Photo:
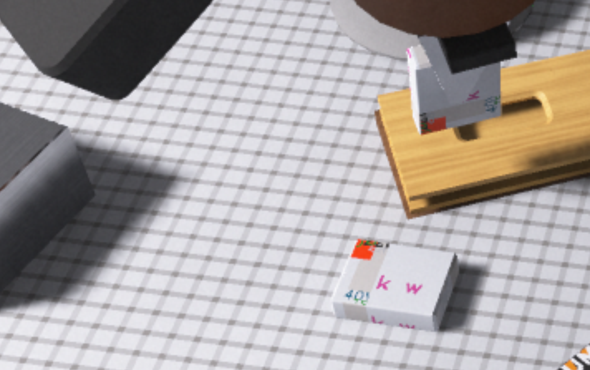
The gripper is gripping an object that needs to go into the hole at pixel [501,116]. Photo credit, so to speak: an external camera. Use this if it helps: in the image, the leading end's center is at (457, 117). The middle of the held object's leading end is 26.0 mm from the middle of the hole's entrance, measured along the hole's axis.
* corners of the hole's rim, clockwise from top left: (452, 111), (539, 92), (549, 120), (462, 140)
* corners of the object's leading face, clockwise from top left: (415, 117), (491, 99), (498, 116), (422, 134)
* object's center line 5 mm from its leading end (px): (456, 107)
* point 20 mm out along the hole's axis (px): (499, 79)
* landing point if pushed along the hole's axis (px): (461, 164)

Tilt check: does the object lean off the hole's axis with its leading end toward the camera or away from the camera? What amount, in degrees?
0.0°

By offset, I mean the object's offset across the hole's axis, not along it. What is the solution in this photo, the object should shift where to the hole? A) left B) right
B

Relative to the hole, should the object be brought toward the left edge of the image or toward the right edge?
It should be brought toward the right edge.

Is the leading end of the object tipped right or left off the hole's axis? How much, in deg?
left, 1.5°

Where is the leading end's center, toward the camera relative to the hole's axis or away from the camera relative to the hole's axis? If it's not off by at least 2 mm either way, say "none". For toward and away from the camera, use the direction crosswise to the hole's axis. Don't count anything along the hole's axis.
toward

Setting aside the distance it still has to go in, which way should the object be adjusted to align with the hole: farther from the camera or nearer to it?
Farther
